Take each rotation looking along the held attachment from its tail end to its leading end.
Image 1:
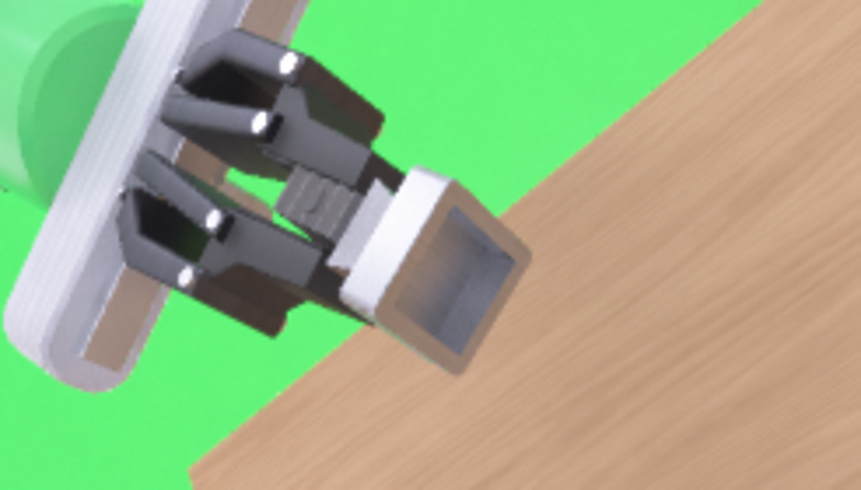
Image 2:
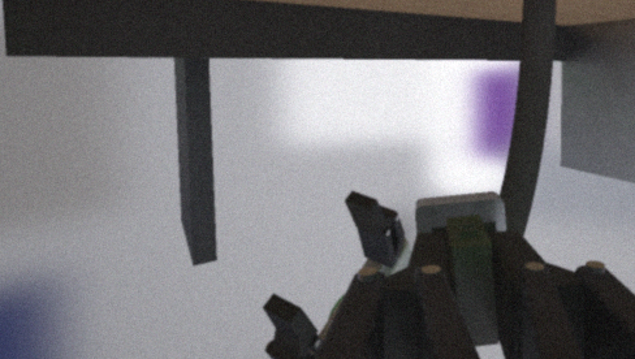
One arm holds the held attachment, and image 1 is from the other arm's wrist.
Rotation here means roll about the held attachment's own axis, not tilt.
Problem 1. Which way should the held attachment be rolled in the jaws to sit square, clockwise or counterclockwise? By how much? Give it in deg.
4° clockwise

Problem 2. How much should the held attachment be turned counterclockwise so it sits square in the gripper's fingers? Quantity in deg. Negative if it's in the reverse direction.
-4
